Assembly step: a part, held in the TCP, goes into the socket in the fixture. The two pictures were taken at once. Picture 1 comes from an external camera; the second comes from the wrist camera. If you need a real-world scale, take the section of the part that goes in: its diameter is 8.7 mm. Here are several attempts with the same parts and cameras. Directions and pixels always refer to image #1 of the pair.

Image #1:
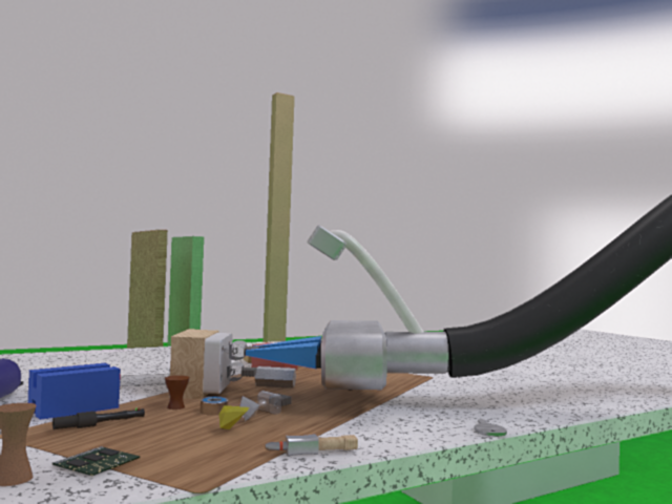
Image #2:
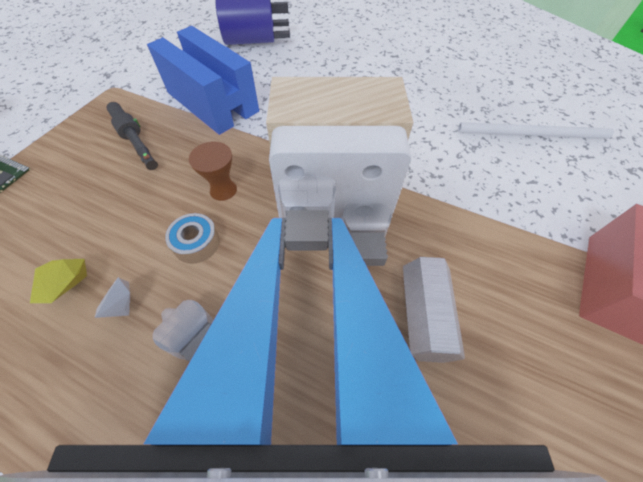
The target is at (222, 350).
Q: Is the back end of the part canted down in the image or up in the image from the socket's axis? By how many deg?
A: 0°

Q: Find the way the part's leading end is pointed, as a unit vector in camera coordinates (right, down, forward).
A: [-1.00, -0.03, 0.03]

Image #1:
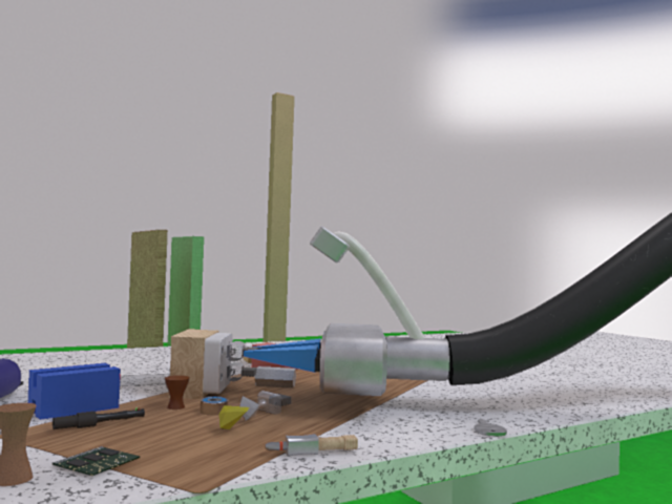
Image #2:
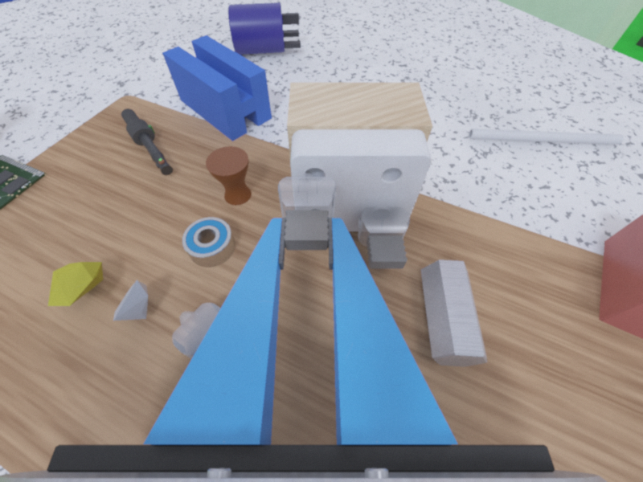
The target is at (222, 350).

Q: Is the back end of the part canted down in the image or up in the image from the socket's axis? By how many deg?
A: 0°

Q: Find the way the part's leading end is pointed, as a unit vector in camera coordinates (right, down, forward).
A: [-1.00, -0.03, 0.03]

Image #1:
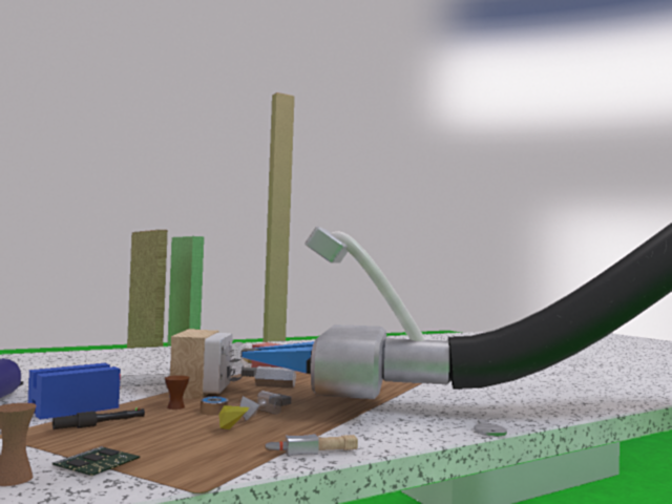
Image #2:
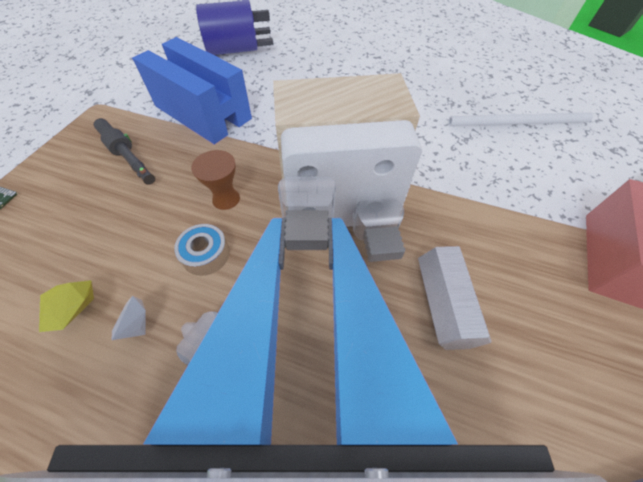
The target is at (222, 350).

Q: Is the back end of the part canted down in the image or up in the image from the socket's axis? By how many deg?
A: 0°

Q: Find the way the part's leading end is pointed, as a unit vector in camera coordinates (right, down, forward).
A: [-0.99, -0.02, 0.13]

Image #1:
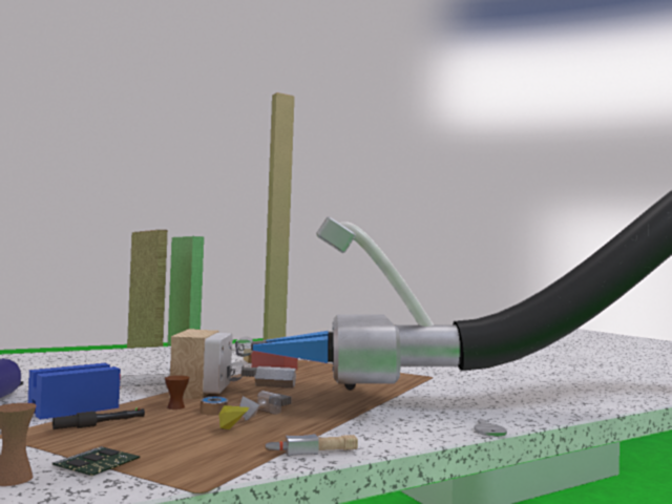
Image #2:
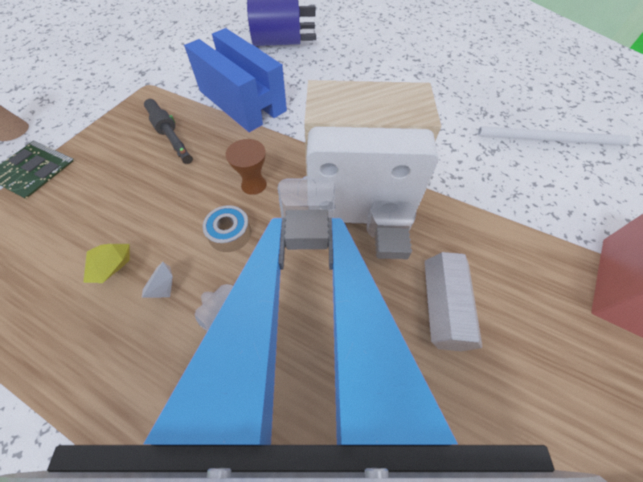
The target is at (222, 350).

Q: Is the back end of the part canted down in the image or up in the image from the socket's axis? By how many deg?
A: 7° up

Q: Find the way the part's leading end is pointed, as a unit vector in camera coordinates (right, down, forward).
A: [-1.00, 0.07, -0.02]

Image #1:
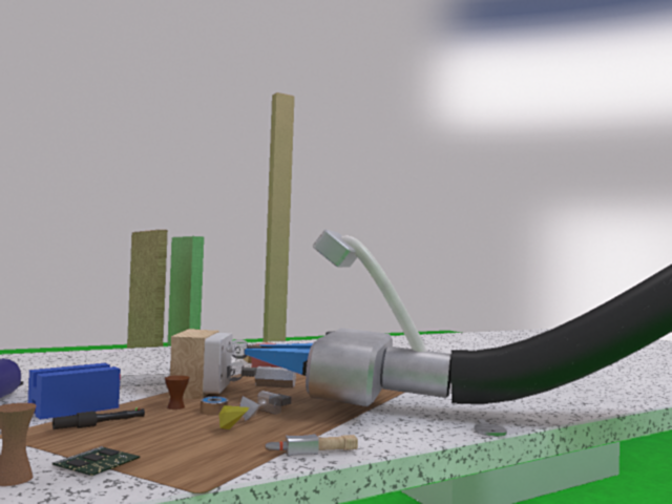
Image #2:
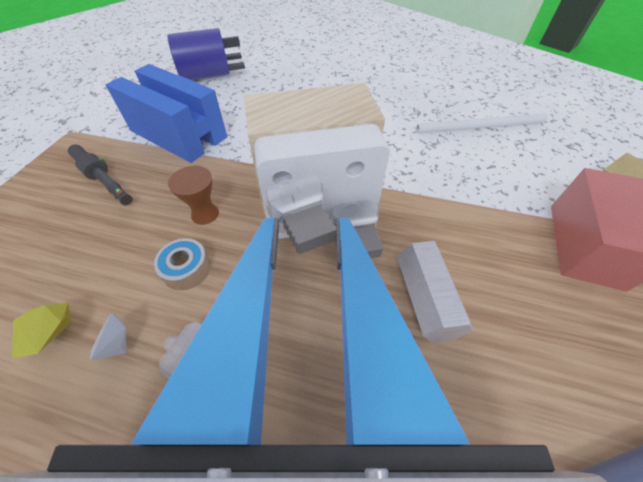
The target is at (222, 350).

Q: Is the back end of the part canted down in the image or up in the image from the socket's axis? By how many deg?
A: 2° up

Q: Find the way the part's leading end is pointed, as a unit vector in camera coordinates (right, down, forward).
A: [-0.98, -0.05, -0.22]
